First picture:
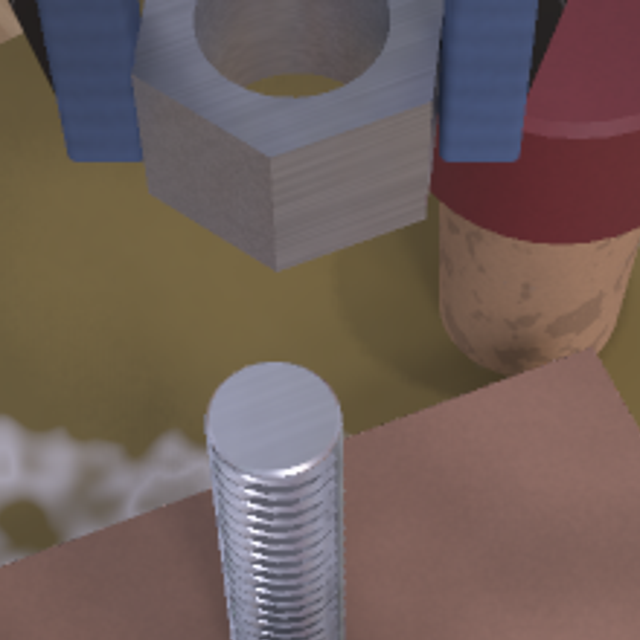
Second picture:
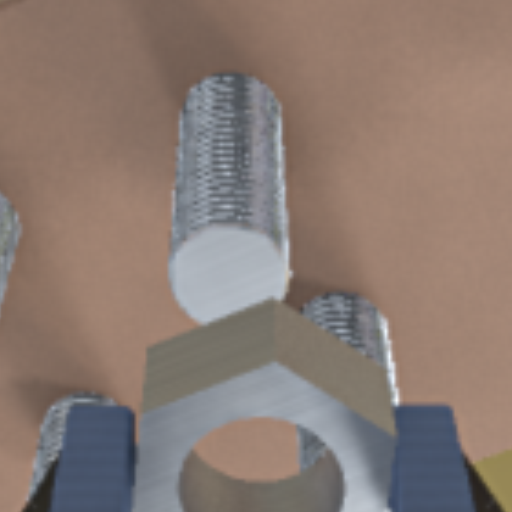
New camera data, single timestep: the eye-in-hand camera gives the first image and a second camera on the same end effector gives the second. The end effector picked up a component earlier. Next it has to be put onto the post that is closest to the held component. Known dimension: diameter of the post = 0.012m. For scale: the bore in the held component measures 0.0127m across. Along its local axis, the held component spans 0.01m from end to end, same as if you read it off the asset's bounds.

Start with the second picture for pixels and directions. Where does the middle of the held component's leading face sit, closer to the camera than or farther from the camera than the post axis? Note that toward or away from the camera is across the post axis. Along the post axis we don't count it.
Closer
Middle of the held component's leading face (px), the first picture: (296,145)
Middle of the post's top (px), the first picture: (273,416)
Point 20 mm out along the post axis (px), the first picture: (262,241)
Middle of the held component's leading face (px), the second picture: (259,415)
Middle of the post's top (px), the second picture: (228,279)
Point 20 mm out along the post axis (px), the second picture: (227,389)
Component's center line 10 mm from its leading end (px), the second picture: (261,487)
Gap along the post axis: 27.0 mm
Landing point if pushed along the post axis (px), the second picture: (256,260)
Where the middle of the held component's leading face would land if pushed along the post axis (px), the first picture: (305,396)
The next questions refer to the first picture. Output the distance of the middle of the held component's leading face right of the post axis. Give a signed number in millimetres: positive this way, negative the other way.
+2.8
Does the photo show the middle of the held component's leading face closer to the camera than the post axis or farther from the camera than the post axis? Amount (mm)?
Farther, 1.8 mm
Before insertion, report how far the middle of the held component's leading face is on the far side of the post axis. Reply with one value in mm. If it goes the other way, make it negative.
+1.8
